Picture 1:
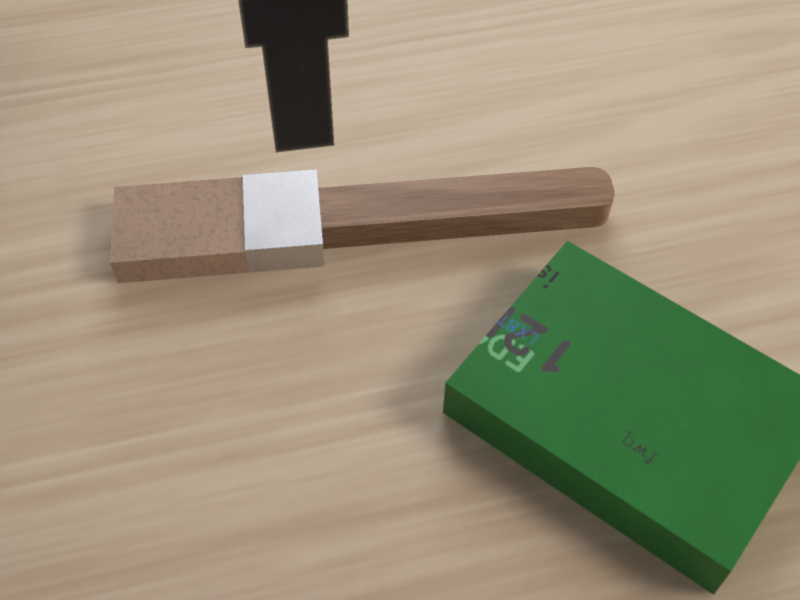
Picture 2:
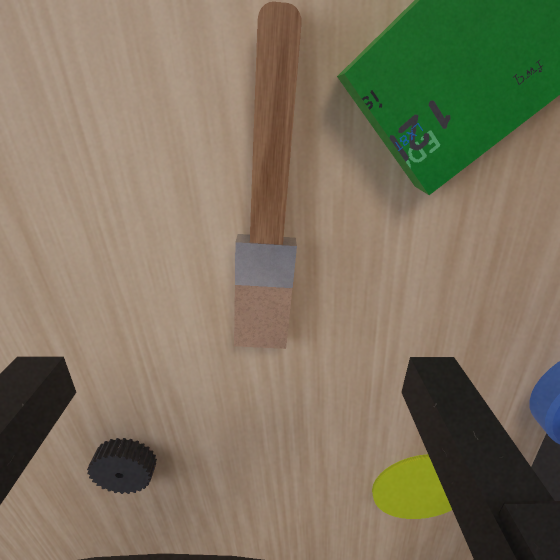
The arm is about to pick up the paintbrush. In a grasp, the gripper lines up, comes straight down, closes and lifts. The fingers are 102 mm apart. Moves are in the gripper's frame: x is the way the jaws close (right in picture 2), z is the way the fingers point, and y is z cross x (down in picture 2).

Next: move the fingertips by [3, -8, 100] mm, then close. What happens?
It's held firmly, and lifts cleanly.
